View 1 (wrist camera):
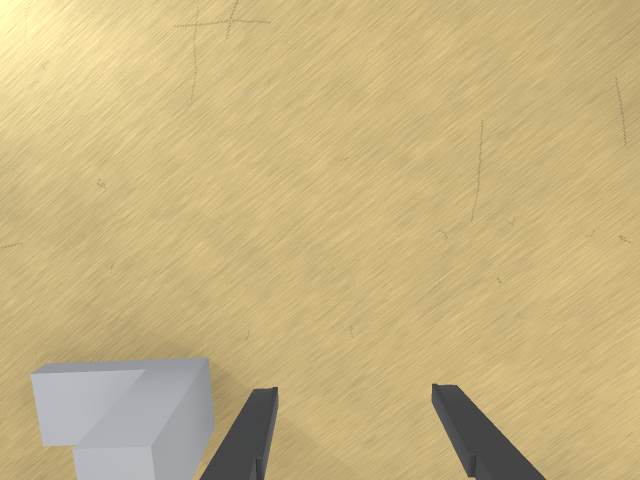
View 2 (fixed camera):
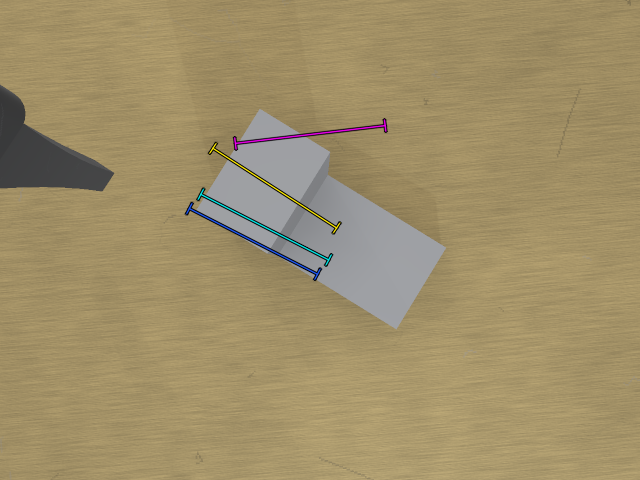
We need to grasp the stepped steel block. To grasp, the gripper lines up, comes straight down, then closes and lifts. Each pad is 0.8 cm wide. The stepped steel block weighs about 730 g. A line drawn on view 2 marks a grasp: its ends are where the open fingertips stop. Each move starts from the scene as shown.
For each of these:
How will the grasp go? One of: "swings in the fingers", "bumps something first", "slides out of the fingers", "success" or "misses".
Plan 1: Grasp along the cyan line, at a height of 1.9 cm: success
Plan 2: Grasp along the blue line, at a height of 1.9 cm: success
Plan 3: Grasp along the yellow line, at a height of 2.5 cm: success
